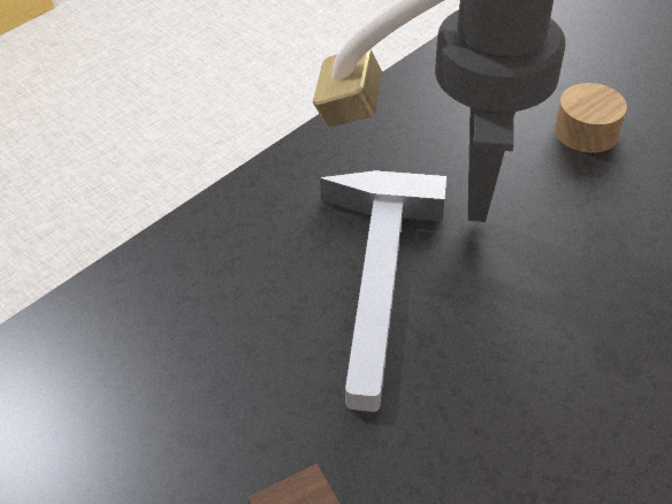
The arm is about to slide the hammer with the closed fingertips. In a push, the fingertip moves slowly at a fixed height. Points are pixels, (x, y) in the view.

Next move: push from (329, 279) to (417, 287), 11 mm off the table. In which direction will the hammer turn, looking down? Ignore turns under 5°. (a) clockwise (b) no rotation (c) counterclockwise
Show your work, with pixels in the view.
In the view, it goes mostly right.
The center of mass is at (392, 204).
The push's line passes below the center of mass.
Pushing right, below the center of mass, turns it counterclockwise.
Answer: c
